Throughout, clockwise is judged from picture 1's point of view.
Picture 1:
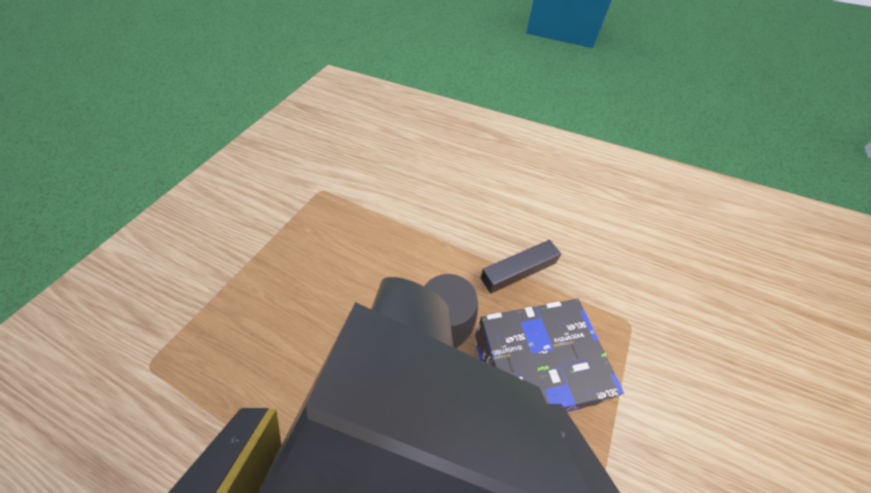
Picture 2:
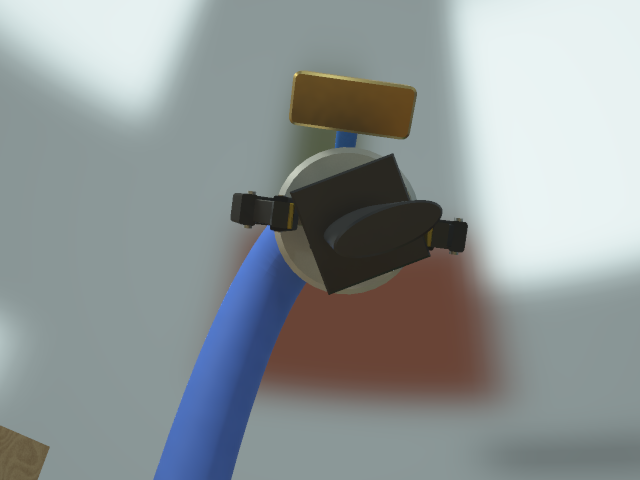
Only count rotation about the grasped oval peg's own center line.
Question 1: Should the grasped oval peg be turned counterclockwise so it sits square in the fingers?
Yes
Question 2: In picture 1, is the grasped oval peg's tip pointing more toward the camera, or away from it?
Away
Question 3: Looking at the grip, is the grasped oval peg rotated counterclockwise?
No
